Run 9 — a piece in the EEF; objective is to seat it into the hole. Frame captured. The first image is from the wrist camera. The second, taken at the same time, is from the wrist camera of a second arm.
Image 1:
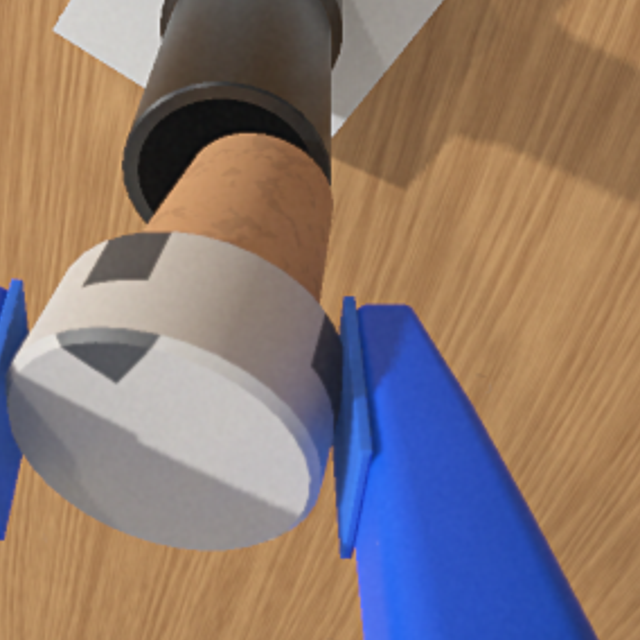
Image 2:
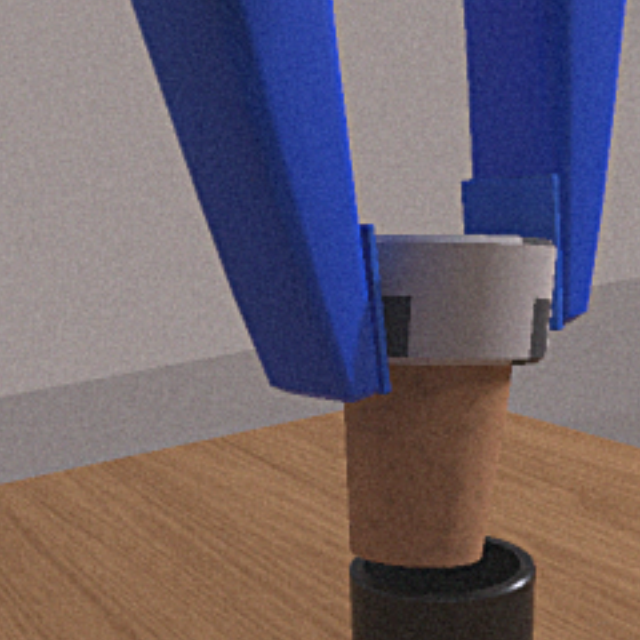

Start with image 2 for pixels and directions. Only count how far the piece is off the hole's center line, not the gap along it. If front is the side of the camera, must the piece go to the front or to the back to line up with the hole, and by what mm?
To the back, 3.0 mm.

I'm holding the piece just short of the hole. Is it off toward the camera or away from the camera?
It's off toward the camera.

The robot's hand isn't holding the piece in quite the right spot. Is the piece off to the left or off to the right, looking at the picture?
It's off to the left.

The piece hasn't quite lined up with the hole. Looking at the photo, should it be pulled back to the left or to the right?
It should be pulled back to the right.

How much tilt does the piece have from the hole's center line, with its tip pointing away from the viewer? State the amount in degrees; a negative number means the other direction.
-9

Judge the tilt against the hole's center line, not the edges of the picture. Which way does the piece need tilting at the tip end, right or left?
Right

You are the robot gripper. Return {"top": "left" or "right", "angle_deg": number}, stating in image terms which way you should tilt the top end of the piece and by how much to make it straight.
{"top": "left", "angle_deg": 5}
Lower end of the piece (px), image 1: (259, 197)
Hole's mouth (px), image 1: (225, 177)
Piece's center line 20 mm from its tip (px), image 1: (220, 292)
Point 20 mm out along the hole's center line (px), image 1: (210, 265)
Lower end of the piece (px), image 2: (414, 552)
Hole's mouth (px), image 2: (440, 563)
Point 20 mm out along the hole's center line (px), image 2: (439, 441)
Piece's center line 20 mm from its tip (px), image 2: (423, 423)
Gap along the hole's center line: 0.0032 m
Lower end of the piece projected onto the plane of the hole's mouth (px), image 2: (415, 571)
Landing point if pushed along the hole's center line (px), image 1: (261, 184)

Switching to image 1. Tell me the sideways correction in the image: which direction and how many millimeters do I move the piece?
Left, 5.0 mm
